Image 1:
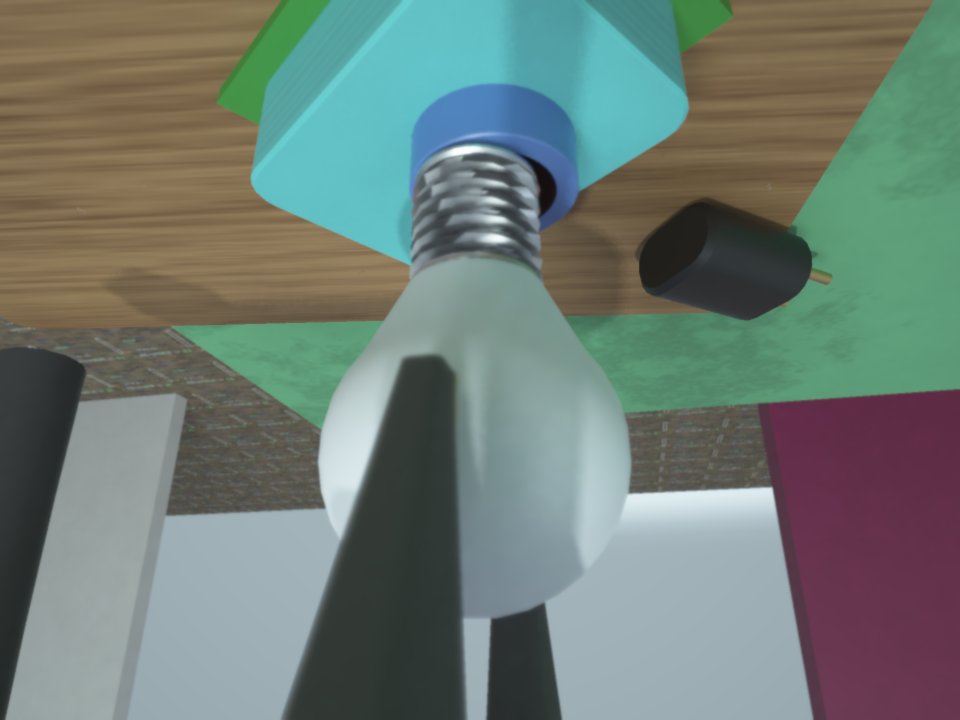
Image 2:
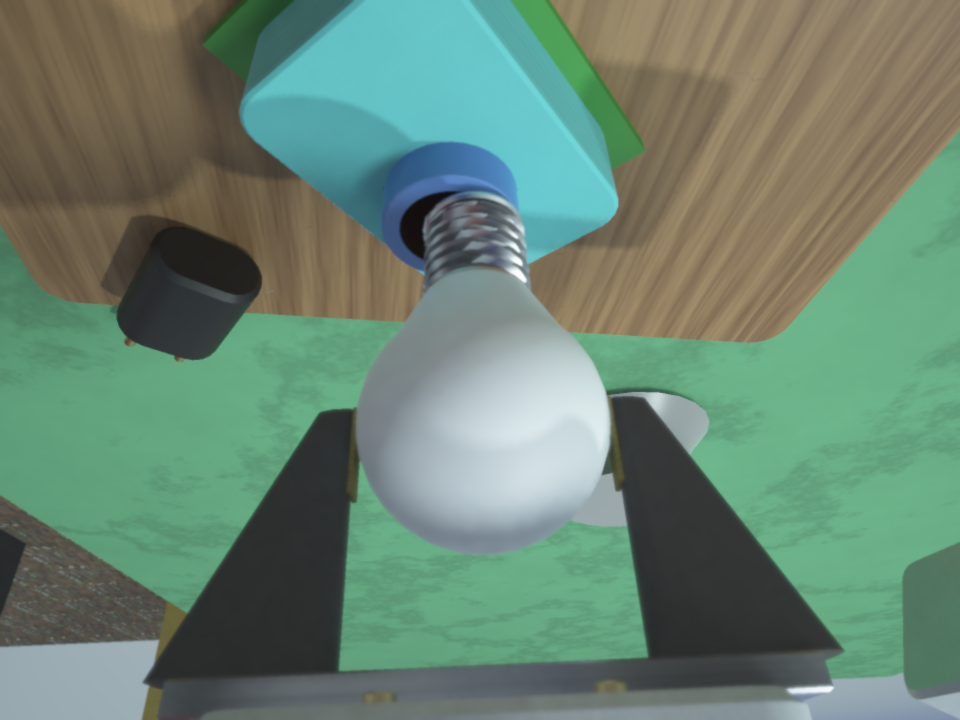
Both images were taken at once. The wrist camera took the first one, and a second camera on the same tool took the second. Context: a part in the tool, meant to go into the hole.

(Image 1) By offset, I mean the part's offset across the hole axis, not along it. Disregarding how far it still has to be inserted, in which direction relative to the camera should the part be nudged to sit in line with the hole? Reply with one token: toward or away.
away
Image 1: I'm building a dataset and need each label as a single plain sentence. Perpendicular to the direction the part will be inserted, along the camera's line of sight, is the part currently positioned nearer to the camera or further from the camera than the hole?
It is positioned nearer to the camera.
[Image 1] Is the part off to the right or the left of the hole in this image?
The left
